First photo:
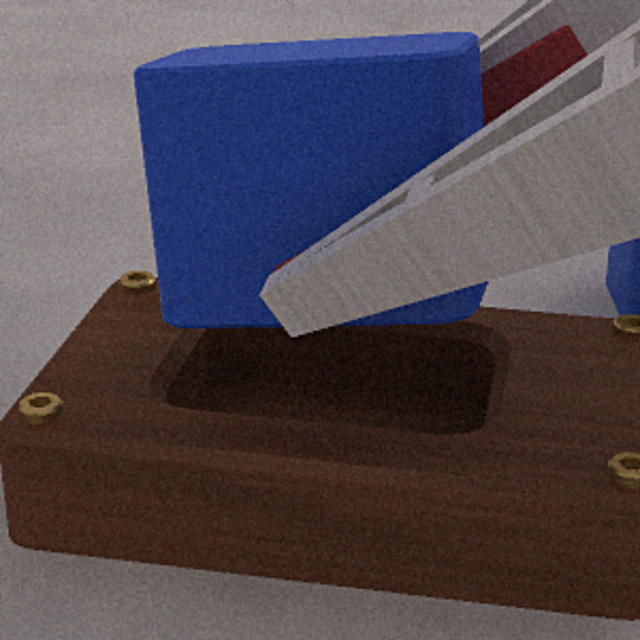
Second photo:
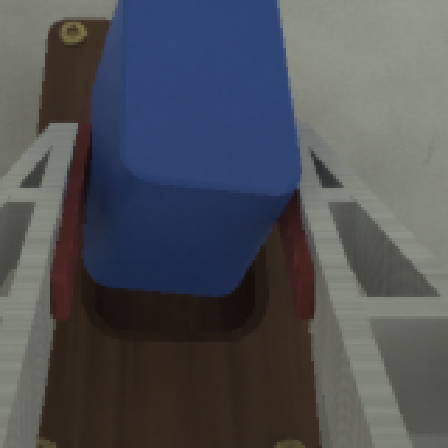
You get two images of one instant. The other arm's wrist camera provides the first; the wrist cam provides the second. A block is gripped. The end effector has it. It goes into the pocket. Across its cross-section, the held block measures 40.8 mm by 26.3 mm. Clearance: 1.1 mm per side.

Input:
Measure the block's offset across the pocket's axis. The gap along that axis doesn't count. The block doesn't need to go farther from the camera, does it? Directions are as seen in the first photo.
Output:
Yes, it does.
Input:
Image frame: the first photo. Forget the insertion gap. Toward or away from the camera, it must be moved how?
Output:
Away from the camera
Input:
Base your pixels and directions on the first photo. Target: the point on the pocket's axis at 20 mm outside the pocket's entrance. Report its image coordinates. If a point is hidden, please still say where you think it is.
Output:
[336, 228]
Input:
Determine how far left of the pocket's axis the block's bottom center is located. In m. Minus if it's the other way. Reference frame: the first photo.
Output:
+0.001
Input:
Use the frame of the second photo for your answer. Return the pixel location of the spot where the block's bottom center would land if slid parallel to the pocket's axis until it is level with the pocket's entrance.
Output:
[158, 201]
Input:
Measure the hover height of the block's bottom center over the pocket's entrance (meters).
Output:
0.011
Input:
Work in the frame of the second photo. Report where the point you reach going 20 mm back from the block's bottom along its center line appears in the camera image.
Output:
[188, 110]
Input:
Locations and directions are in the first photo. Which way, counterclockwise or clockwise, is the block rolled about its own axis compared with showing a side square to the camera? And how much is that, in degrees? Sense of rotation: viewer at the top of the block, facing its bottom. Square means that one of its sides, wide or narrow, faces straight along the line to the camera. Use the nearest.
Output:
13° clockwise
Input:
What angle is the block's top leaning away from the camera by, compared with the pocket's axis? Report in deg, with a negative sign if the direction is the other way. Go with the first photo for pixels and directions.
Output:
+10
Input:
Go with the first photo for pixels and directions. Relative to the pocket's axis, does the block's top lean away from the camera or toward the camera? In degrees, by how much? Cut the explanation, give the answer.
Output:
10° away
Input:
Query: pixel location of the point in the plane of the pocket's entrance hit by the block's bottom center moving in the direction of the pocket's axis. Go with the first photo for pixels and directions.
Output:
[331, 372]
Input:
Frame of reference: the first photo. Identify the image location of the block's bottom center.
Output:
[332, 298]
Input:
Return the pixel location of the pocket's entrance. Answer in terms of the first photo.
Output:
[336, 362]
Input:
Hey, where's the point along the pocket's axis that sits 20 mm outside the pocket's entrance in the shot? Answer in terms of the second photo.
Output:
[182, 154]
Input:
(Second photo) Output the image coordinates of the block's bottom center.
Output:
[161, 175]
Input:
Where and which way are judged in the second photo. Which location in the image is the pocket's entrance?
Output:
[174, 201]
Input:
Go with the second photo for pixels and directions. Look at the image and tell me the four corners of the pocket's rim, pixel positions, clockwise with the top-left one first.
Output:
[102, 93], [244, 97], [259, 329], [90, 326]
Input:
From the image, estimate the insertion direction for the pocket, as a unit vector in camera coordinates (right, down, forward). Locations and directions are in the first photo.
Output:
[-0.02, 0.90, 0.43]
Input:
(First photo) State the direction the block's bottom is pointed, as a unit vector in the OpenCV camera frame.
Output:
[0.07, 0.96, 0.27]
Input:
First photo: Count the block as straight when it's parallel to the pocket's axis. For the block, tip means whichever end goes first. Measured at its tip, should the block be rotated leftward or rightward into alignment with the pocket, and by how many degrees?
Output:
Leftward, 5°
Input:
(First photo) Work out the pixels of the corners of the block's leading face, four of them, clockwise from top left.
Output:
[159, 329], [215, 277], [490, 270], [470, 323]
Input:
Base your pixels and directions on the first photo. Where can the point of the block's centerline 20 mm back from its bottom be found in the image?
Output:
[319, 148]
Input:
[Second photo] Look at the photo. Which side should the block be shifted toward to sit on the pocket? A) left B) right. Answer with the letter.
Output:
B
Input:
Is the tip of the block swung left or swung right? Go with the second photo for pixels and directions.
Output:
It's swung left.
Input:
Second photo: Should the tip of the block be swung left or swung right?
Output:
It should be swung right.
